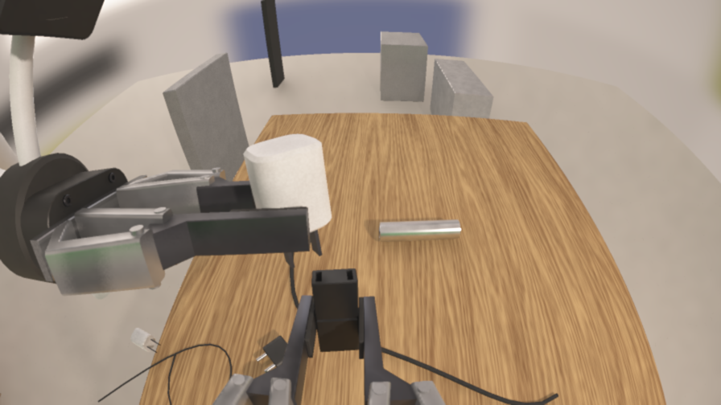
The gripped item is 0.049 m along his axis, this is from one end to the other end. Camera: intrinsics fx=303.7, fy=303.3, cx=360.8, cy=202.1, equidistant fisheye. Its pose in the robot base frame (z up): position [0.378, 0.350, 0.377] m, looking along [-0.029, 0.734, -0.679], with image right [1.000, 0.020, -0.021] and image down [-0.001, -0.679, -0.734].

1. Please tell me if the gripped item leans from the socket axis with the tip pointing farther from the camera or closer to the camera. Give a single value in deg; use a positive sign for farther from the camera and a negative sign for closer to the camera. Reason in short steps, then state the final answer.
If it were straight, the gripped item would be seen about 60° from end-on
It's seen about 54° from end-on
Its back end leans 60 - 54 = 6° closer to the camera, so its tip points farther from the camera
Answer: 6
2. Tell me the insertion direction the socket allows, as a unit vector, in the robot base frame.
[0.00, -0.39, -0.92]
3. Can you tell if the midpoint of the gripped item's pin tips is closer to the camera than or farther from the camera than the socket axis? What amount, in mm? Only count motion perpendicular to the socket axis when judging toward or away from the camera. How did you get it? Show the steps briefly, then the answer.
Tip at [304, 258], socket at [334, 275]
Gap along the axis ≈ 5.7 mm
Pushed straight in, it lands at [305, 270]
Its miss has a component of 7.6 px farther from the camera
Scale that way ≈ 1.3 px/mm
Offset = 7.6 / 1.3 = 5.8 mm
Answer: farther, 5.8 mm
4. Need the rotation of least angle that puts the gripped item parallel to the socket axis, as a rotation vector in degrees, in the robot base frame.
[-8, 3, -1]
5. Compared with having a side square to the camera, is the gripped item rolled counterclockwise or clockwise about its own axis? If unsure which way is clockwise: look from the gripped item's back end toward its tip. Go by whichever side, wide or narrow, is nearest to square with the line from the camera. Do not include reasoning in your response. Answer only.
counterclockwise
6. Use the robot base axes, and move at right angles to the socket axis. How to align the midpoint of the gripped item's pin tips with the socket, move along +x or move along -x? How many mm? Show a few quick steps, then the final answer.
Move right ≈ 11.7 mm, along [0.98, 0.18, -0.08]
Move farther from the camera ≈ -5.8 mm, along [-0.19, 0.90, -0.38]
x: 11.7 × 0.98 + -5.8 × -0.19 = 12.6 mm
Answer: +x, 12.6 mm
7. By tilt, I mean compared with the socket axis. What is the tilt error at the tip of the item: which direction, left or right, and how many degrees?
Right, 5°
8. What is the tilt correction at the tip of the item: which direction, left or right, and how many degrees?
Left, 5°
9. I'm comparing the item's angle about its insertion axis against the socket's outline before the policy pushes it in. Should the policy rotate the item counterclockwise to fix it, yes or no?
No.
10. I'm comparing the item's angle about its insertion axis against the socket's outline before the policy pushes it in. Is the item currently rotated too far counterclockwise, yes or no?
Yes.
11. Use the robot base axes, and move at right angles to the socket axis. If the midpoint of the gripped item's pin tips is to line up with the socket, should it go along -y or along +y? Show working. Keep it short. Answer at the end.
Move right ≈ 11.7 mm, along [0.98, 0.18, -0.08]
Move farther from the camera ≈ -5.8 mm, along [-0.19, 0.90, -0.38]
y: 11.7 × 0.18 + -5.8 × 0.9 = -3.1 mm
Answer: -y
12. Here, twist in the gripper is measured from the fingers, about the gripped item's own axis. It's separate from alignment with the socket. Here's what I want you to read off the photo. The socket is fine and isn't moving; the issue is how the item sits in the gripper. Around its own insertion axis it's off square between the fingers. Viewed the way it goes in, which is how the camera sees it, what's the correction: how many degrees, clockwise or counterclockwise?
30 degrees clockwise
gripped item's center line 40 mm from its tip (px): [285, 168]
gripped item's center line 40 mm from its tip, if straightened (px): [295, 163]
